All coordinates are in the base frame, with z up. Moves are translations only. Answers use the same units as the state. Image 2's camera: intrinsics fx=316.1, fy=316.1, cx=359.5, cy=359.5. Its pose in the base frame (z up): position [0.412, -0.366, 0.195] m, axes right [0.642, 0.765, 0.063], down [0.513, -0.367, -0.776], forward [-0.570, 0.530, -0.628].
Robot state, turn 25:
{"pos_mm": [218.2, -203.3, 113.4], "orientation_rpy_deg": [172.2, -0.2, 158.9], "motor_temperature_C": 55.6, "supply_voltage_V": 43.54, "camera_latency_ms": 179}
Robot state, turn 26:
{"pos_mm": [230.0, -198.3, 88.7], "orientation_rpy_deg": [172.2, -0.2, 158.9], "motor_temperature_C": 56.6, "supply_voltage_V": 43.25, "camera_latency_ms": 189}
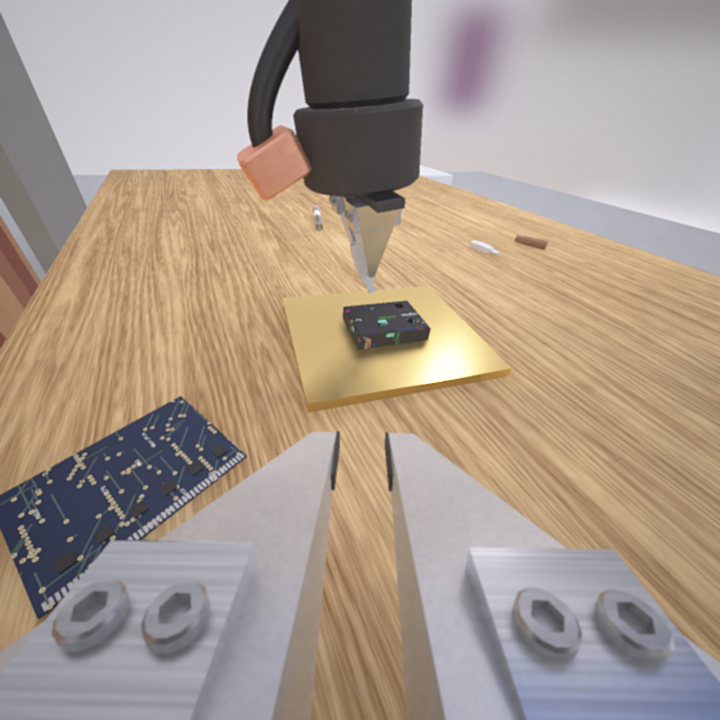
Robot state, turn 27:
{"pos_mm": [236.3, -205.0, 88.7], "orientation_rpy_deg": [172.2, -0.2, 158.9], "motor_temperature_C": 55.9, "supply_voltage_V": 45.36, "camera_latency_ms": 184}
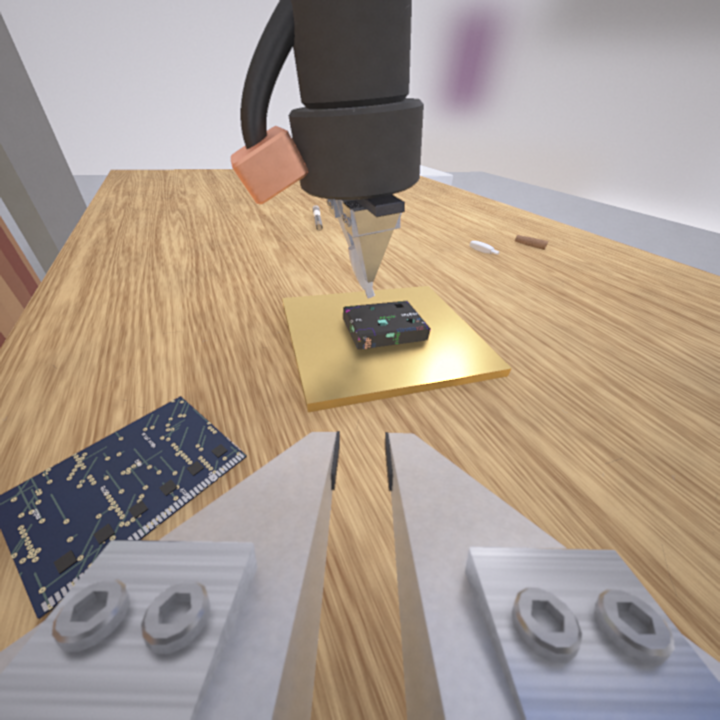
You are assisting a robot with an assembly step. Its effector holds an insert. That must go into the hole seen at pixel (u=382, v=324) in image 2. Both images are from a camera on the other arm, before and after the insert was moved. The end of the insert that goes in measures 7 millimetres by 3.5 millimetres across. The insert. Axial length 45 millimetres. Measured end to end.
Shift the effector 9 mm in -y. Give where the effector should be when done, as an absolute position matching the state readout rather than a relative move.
[236.3, -214.0, 88.7]
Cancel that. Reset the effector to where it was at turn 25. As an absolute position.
[218.2, -203.3, 113.4]
